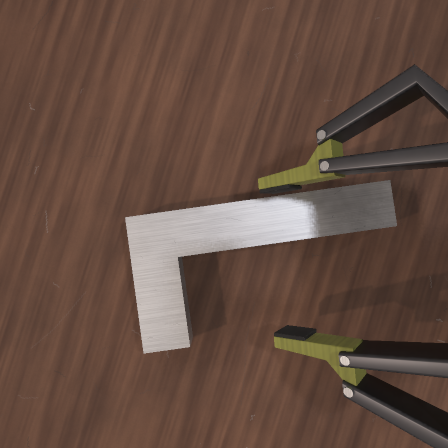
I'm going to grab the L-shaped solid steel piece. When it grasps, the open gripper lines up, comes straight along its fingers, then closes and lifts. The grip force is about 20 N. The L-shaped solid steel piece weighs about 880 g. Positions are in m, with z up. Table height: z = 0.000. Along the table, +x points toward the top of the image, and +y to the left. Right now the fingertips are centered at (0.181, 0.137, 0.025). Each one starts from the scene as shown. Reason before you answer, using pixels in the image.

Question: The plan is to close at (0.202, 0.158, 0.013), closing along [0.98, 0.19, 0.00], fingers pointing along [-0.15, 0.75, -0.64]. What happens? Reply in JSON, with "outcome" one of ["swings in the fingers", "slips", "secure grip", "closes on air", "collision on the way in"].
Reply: Open fingertips: (225, 162) and (249, 287)
Their height above the table: 0.013 m
Way in: clear.
The fingers overlap it by 0.017 m from their tips.
Width at the pads: 0.029 m
Once gripped, the pads press on it head-on.
Weight: about 880 g
Center of mass: (235, 242)
The pads can hold that.
Answer: {"outcome": "secure grip"}

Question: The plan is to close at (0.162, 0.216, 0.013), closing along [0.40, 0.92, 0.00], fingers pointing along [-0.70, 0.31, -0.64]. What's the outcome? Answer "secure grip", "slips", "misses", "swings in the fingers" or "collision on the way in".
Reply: Open fingertips: (84, 264) and (201, 315)
Their height above the table: 0.013 m
Way in: clear.
The fingers overlap it by 0.017 m from their tips.
They meet a corner or a slope.
That's too steep for friction to hold.
Answer: slips

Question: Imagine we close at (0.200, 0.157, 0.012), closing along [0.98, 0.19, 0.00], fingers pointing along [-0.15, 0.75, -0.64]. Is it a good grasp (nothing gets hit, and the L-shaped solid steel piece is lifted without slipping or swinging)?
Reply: Open fingertips: (226, 166) and (250, 290)
Their height above the table: 0.012 m
Way in: clear.
The fingers overlap it by 0.019 m from their tips.
Width at the pads: 0.029 m
Once gripped, the pads press on it head-on.
Weight: about 880 g
Center of mass: (235, 242)
The pads can hold that.
Answer: Yes

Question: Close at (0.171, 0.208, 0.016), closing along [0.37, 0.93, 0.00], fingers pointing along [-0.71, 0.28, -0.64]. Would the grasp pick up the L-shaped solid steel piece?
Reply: Open fingertips: (95, 251) and (215, 299)
Their height above the table: 0.016 m
Way in: clear.
The fingers overlap it by 0.013 m from their tips.
They meet a corner or a slope.
That's too steep for friction to hold.
Answer: No

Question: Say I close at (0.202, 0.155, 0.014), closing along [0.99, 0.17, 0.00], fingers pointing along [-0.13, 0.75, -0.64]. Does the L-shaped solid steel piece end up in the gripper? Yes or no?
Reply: Open fingertips: (231, 162) and (253, 288)
Their height above the table: 0.014 m
Way in: clear.
The fingers overlap it by 0.015 m from their tips.
Width at the pads: 0.028 m
Once gripped, the pads press on it head-on.
Weight: about 880 g
Center of mass: (235, 242)
The pads can hold that.
Answer: Yes
